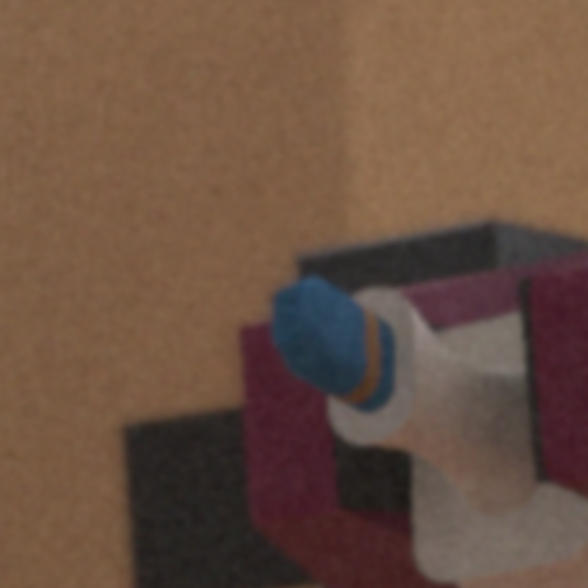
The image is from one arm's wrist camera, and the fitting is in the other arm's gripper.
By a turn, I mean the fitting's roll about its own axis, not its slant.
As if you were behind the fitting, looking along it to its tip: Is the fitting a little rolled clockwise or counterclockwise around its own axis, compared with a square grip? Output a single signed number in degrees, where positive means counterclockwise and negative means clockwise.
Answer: -4

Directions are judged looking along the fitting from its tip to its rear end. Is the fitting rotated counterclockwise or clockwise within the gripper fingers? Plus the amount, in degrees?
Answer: 4° counterclockwise

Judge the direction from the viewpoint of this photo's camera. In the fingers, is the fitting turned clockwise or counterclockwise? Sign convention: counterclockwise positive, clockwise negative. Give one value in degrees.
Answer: +4
